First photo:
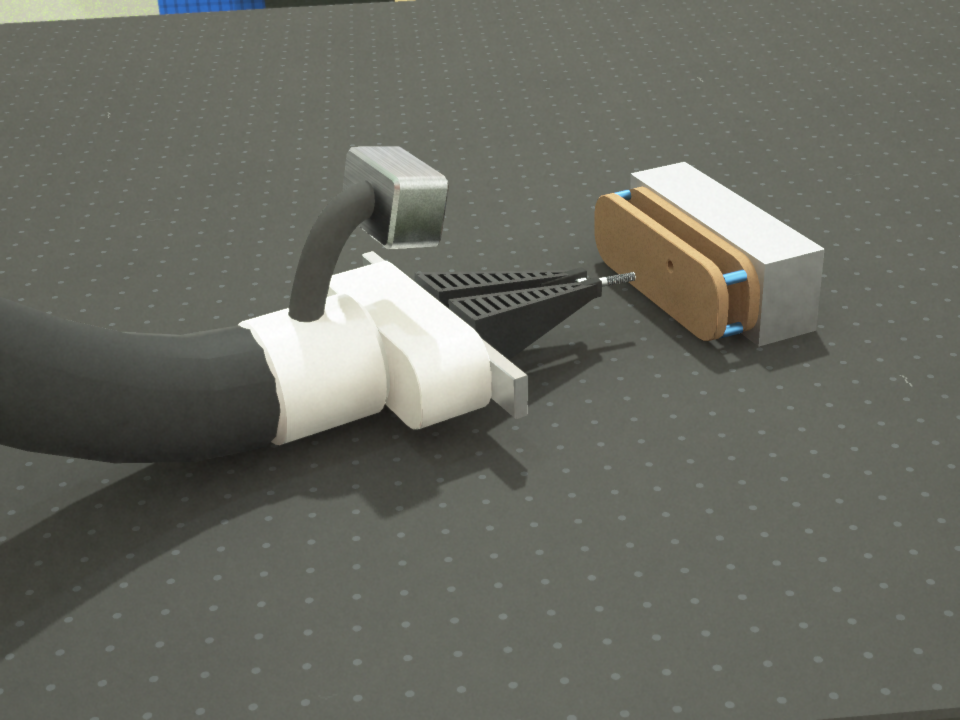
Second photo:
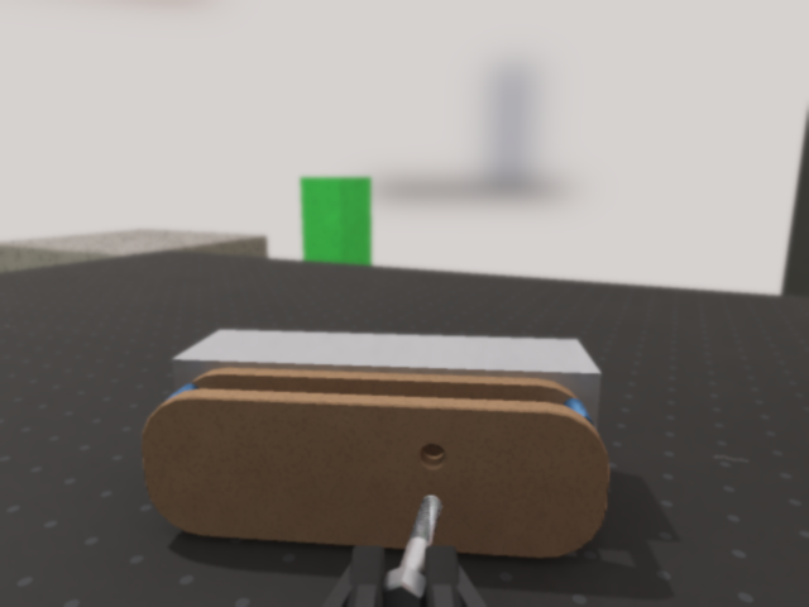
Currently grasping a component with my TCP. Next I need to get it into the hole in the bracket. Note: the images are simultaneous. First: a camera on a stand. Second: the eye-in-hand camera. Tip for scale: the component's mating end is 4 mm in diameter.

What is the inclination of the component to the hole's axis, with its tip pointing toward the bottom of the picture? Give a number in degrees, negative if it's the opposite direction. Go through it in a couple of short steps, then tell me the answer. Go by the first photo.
Tip at (633, 276)
10 mm back along its center line: (612, 280)
If it were straight, that would be at (613, 281)
The difference has a component of 1.3 px toward the top of the picture
At about 2.3 px/mm, that's 1.3 / 2.3 = 0.6 mm
Its tail end leans asin(0.6 / 10) = 3° that way, so its tip points toward the bottom of the picture
So: 3

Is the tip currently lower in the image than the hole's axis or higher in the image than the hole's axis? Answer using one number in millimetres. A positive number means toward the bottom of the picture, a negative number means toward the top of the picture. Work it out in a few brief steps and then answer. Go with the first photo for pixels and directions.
Tip at (633, 276), hole at (669, 266)
Gap along the axis ≈ 18.8 mm
Pushed straight in, it lands at (670, 267)
Its miss has a component of 1.2 px toward the bottom of the picture
Scale that way ≈ 2.26 px/mm
Offset = 1.2 / 2.26 = 0.5 mm
So: 0.5

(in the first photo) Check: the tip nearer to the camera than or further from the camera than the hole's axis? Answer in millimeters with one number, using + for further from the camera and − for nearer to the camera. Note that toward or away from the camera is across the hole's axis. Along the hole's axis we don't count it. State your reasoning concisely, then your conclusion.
The first photo: tip at (633, 276), hole at (669, 266)
The second photo: tip at (431, 504), hole at (432, 456)
Let g be the gap along the axis, d the offset away from the first photo's camera, and s the offset downward in the first photo
s ≈ 0.5 mm
In the first photo it looks 16.1 mm out along the axis: 0.88 g + 0.48 d = 16.1
In the second photo it looks 0.9 mm across the axis (right is positive): -0.81 d + 0.59 s = 0.9
Solving: g = 18.7 mm, d = -0.7 mm
So: -0.7

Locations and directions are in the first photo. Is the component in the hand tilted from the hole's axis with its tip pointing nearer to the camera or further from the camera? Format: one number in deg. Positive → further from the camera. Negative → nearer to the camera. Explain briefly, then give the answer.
Tip at (633, 276)
10 mm back along its center line: (612, 280)
If it were straight, that would be at (613, 281)
The difference has a component of 1.0 px further from the camera
At about 1.03 px/mm, that's 1.0 / 1.03 = 1.0 mm
Its tail end leans asin(1.0 / 10) = 6° that way, so its tip points nearer to the camera
So: -6
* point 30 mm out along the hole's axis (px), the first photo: (610, 280)
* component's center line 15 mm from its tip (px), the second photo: (416, 554)
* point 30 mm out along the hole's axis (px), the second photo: (422, 540)
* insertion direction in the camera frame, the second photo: [0.10, -0.21, 0.97]
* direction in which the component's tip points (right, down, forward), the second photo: [0.22, -0.21, 0.95]
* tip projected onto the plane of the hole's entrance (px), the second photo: (436, 457)
